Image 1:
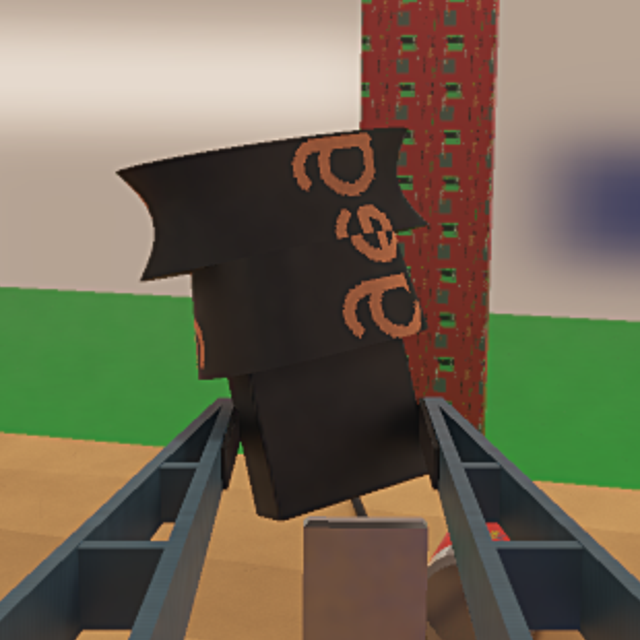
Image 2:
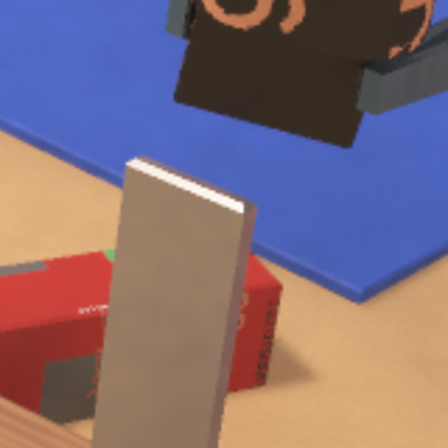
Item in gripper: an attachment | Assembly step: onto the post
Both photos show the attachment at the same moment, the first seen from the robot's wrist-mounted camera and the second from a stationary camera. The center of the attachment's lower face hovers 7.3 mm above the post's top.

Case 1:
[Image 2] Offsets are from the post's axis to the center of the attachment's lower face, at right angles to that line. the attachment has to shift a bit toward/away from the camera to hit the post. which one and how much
toward, 7 mm

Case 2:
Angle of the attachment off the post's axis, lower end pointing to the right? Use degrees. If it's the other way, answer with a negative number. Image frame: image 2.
-7

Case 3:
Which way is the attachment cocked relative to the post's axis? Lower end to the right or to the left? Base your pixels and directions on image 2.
Left

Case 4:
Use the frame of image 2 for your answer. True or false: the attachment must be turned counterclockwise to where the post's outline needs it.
False

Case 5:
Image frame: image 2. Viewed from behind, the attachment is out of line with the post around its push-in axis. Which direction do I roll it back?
Clockwise

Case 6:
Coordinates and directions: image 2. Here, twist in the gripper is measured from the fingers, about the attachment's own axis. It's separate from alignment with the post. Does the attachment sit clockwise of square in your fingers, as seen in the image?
No

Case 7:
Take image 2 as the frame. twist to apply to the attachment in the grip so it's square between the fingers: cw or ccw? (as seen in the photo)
cw

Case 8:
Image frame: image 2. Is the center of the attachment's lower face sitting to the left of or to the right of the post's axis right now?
Right

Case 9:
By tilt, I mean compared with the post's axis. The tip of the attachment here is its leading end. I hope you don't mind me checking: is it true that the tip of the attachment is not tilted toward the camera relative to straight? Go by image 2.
Yes

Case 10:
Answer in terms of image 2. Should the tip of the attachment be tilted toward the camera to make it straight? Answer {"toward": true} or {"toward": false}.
{"toward": true}
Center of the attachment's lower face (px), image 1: [346, 494]
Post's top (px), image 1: [365, 519]
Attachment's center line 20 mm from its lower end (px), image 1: [312, 343]
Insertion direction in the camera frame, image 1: [-0.01, 0.99, 0.15]
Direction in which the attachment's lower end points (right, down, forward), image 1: [0.21, 0.98, -0.03]
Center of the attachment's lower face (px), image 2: [265, 106]
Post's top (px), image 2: [191, 179]
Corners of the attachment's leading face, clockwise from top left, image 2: [182, 61], [358, 109], [351, 151], [171, 103]
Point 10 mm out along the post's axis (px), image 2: [202, 102]
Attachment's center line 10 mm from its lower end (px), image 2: [286, 41]
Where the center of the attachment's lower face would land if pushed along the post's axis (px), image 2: [257, 161]
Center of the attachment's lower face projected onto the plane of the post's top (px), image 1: [345, 548]
